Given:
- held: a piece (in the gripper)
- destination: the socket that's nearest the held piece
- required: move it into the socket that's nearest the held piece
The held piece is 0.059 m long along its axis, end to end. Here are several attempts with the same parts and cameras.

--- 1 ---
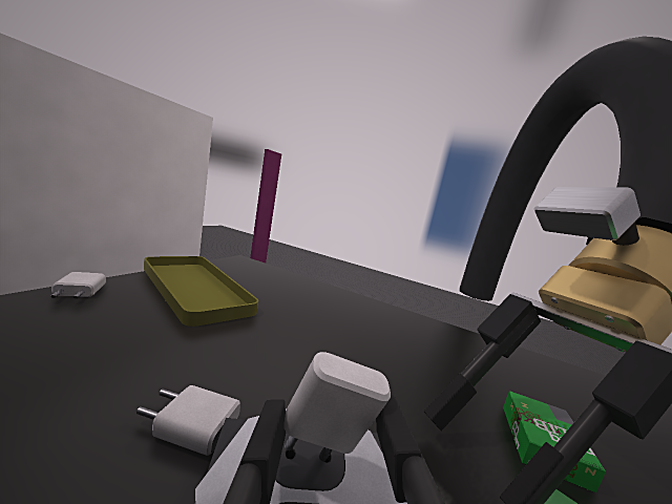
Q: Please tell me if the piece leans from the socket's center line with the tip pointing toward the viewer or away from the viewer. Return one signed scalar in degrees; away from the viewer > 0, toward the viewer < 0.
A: -3

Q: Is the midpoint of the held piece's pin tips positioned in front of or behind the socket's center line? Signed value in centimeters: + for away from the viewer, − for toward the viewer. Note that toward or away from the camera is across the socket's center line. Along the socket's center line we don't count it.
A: -0.06

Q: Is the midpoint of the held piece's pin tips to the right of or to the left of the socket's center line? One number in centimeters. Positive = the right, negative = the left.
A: -0.19

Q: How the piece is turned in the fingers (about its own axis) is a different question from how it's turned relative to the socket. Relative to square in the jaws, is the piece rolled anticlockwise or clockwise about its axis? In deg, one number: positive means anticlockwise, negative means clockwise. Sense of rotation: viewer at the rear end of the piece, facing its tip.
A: -3

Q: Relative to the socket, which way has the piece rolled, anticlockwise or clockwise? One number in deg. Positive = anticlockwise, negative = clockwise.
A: -3

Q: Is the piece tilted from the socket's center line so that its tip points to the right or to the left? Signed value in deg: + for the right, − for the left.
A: -12

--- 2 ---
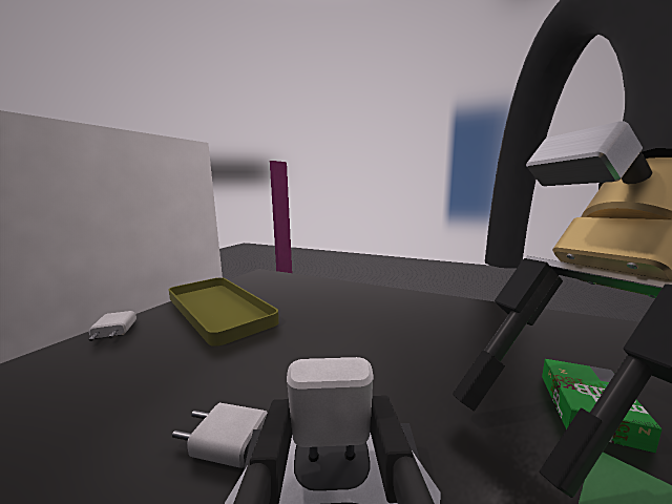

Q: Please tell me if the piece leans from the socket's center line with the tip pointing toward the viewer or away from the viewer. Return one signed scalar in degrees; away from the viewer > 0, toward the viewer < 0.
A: 0

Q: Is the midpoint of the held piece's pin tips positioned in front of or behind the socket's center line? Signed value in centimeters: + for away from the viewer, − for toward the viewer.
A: 0.00

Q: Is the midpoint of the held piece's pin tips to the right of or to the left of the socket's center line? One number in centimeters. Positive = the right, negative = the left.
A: 0.00

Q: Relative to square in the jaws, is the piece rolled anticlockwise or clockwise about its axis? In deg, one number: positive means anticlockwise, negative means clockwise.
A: 0

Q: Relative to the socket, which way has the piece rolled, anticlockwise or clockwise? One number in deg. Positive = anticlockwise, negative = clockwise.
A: 0

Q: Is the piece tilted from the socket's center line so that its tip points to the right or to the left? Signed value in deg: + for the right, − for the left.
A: 0
